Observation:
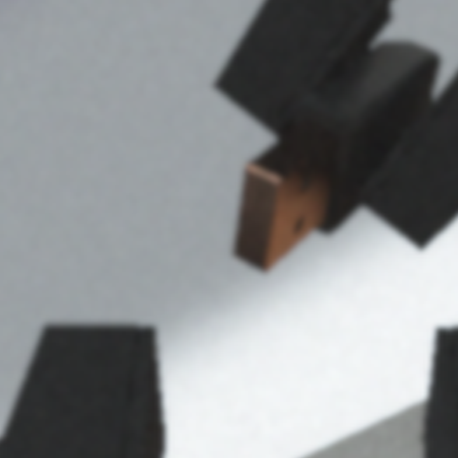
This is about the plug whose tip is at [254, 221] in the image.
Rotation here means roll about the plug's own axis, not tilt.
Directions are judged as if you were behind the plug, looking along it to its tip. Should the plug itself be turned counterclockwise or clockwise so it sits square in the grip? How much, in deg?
Counterclockwise, 19°
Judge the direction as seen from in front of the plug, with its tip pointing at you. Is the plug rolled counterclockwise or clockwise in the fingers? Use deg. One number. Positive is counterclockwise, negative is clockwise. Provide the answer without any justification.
19
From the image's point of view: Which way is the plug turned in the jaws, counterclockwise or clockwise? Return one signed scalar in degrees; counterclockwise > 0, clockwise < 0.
19
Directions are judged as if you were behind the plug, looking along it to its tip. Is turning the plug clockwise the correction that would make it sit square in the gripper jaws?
No
